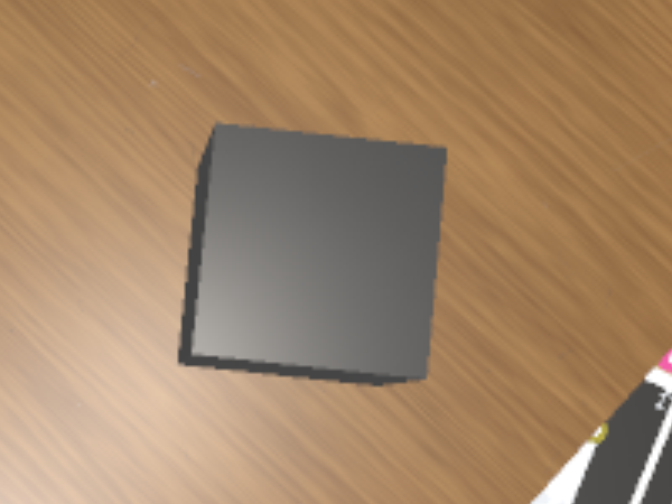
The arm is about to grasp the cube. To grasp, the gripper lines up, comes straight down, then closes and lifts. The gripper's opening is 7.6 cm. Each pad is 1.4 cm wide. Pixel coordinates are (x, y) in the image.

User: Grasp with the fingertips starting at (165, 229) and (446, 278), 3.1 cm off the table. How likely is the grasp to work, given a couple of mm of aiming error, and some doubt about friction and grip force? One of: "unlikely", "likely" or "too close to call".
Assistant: likely
